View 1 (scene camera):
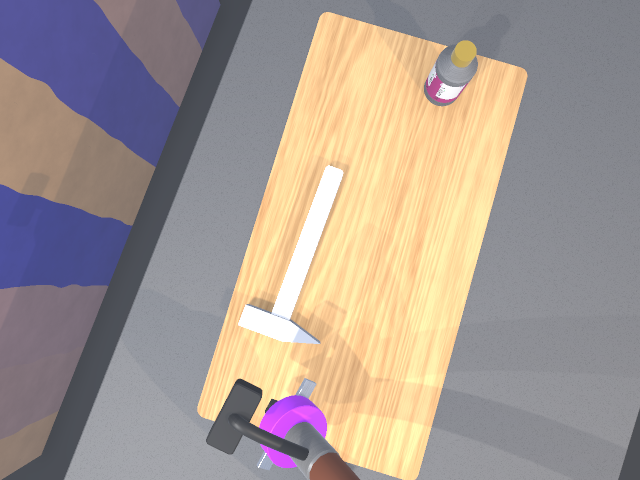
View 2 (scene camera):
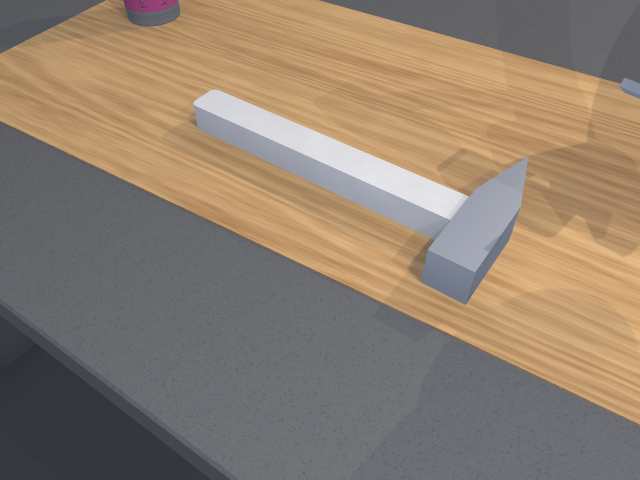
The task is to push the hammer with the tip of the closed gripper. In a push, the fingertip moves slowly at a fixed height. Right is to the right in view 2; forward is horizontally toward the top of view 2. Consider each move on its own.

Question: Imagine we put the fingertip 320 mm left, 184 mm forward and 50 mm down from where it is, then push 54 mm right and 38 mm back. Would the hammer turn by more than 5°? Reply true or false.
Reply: false

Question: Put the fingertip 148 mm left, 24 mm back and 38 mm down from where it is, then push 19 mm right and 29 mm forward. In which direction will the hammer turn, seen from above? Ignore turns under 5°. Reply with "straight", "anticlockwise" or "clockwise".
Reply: straight

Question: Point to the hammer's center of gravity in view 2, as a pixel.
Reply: (459, 222)
